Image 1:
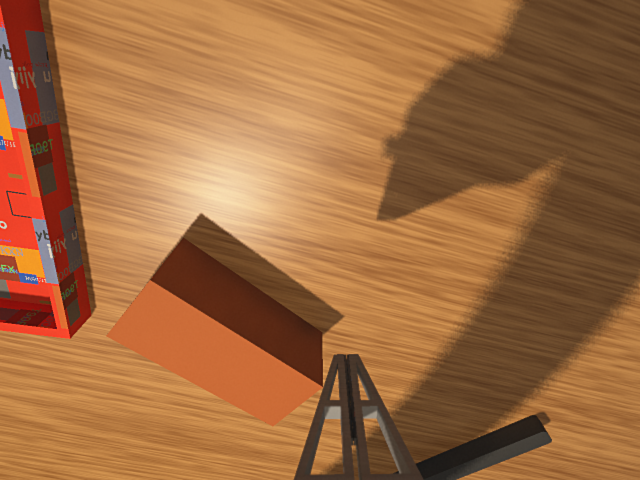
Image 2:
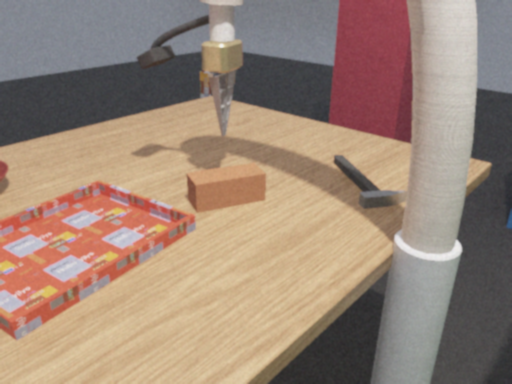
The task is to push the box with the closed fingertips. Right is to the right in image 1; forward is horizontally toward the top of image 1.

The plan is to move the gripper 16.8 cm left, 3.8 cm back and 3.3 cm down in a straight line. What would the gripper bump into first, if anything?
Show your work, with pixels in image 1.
Path of the gripper's tip: (346, 357) to (57, 362)
Height above the table: 8.9 cm to 5.6 cm
Nothing is in the way.
Answer: Nothing
